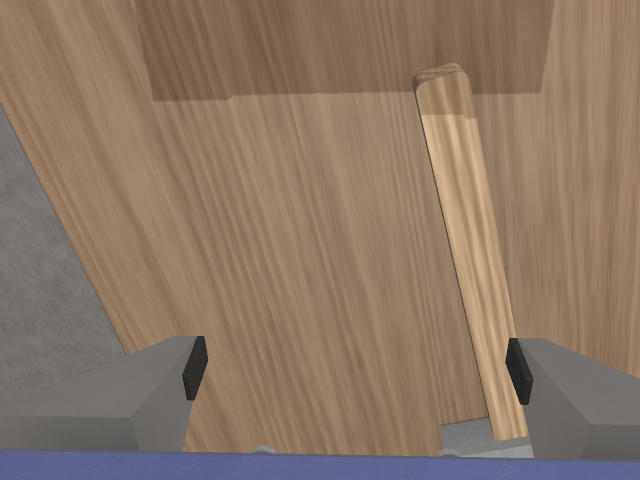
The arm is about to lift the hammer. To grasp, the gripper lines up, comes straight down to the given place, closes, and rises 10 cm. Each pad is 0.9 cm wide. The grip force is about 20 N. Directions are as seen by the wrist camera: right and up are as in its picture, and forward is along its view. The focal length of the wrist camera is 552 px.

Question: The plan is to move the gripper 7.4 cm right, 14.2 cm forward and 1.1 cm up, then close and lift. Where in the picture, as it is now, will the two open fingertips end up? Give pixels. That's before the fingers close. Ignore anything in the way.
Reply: (398, 275) and (556, 275)

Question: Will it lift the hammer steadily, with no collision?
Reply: No

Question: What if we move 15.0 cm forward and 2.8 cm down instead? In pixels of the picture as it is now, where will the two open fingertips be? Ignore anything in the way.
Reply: (262, 345) and (413, 346)

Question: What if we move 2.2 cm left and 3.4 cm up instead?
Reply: (127, 227) and (424, 225)

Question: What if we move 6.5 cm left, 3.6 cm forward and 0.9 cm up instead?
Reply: (42, 301) and (279, 301)

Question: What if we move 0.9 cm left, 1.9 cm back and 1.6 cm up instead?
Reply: (157, 299) and (497, 299)
